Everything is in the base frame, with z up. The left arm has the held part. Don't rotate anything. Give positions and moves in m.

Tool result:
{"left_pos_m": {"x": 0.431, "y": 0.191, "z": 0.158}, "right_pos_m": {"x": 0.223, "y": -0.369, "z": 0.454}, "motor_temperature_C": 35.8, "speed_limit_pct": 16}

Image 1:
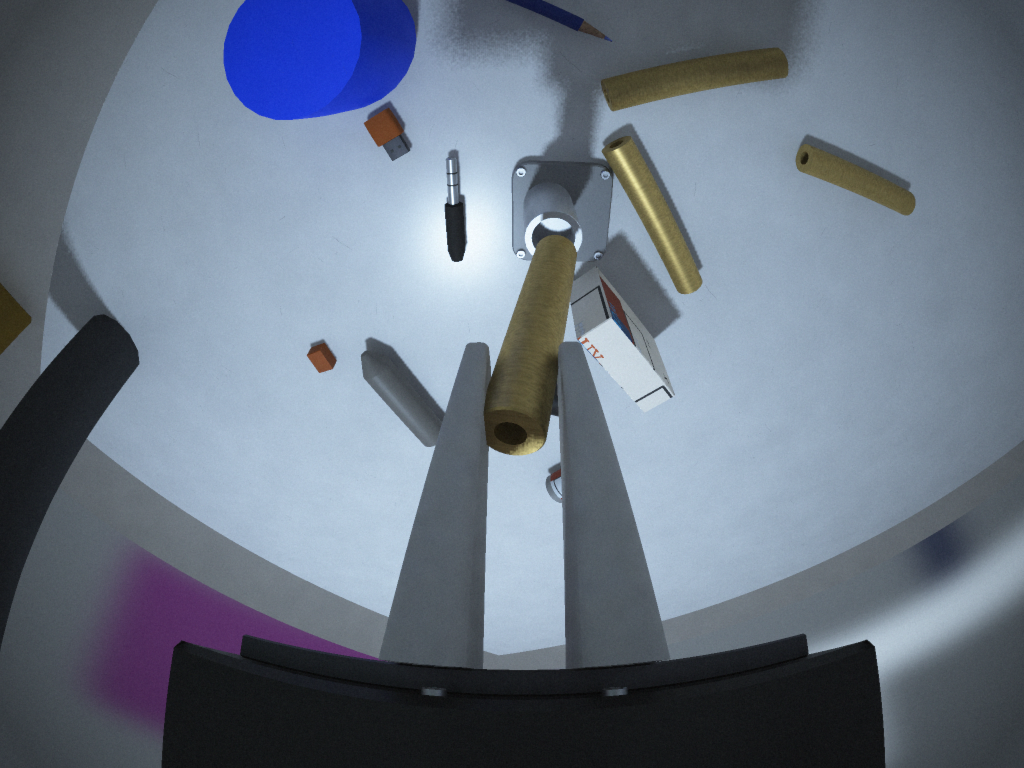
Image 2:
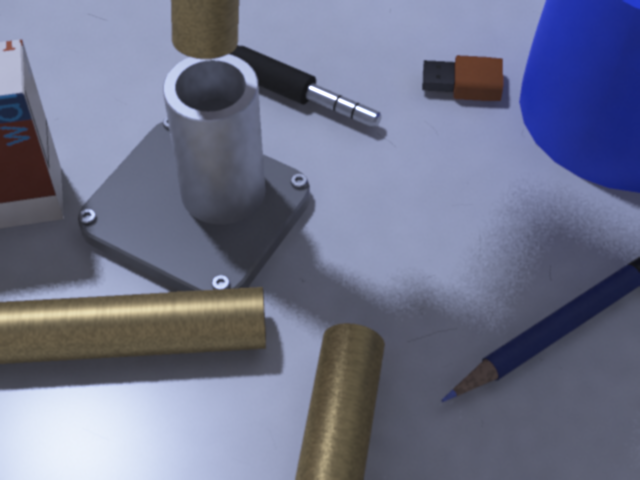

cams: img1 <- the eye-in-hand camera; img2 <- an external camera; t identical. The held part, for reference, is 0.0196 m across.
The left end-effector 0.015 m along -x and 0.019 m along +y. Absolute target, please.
{"x": 0.416, "y": 0.210, "z": 0.158}

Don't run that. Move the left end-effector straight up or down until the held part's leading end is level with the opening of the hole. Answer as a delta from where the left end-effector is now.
{"x": 0.000, "y": 0.000, "z": -0.019}

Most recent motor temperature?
35.8 C
